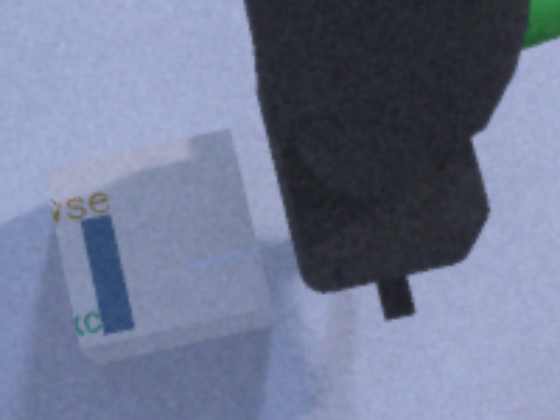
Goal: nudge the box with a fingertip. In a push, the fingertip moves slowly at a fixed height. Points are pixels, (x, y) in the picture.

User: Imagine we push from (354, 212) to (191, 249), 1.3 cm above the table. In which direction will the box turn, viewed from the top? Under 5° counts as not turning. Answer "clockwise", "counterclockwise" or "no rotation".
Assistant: no rotation
